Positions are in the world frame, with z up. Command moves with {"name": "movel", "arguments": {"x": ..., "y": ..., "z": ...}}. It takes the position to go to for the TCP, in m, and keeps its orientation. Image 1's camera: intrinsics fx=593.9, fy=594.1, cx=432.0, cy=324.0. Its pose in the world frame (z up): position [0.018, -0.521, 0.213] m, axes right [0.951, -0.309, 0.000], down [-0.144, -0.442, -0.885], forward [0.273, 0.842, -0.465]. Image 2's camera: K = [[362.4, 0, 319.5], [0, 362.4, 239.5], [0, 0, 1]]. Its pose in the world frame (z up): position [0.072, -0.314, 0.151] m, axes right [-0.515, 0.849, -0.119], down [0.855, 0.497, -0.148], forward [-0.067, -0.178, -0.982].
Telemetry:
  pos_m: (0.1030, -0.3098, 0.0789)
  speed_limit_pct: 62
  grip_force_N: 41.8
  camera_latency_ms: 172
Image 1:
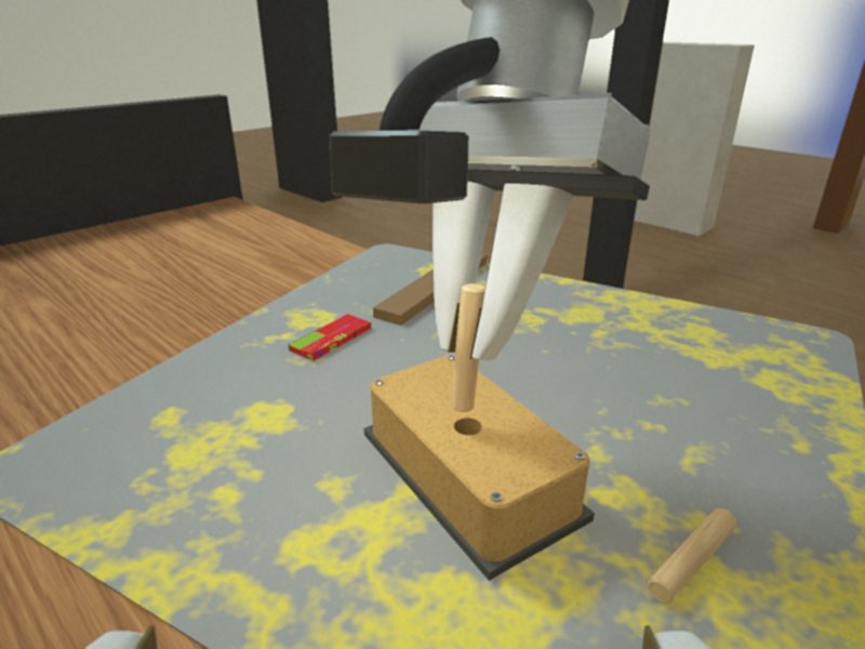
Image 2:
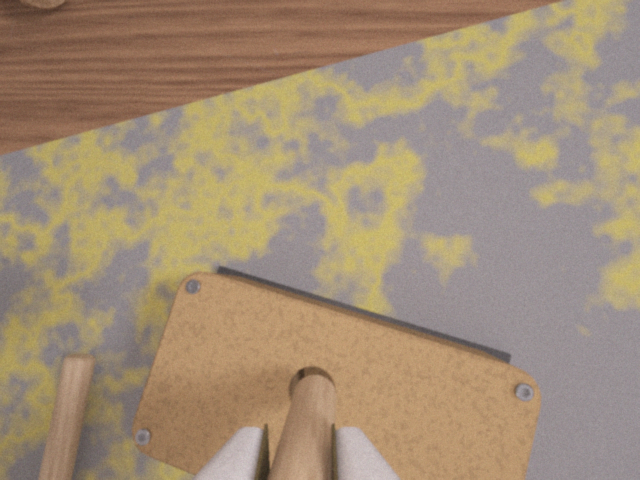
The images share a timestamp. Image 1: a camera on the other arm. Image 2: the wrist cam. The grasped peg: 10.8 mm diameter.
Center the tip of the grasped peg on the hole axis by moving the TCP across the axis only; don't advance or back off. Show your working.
Now at (0.1030, -0.3098, 0.0789)
Move by (0.0028, -0.0012, 0.0000)
x: 0.1030 + 0.0028 = 0.1058
y: -0.3098 - 0.0012 = -0.3110
z: 0.0789 + 0.0000 = 0.0789
So: {"name": "movel", "arguments": {"x": 0.1058, "y": -0.3110, "z": 0.0789}}
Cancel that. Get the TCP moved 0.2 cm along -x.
{"name": "movel", "arguments": {"x": 0.1010, "y": -0.3098, "z": 0.0789}}
